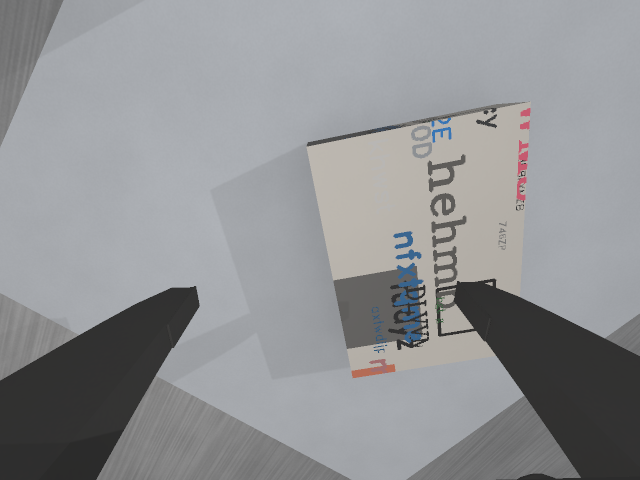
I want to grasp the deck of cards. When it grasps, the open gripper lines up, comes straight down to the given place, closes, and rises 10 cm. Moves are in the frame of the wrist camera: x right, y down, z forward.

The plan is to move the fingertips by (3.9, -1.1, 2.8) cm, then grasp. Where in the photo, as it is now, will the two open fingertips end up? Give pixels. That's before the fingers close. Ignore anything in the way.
(323, 255) and (522, 251)

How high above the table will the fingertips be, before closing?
0.8 cm

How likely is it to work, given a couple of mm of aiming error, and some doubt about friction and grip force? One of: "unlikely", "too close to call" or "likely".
too close to call

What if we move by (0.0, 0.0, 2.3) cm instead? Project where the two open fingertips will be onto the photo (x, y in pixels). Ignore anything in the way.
(221, 285) and (429, 281)

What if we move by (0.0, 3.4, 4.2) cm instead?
(235, 356) and (414, 352)

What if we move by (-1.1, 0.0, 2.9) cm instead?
(198, 282) and (396, 278)

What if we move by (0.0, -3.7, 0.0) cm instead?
(198, 177) and (455, 173)

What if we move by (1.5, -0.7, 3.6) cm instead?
(267, 264) and (453, 261)
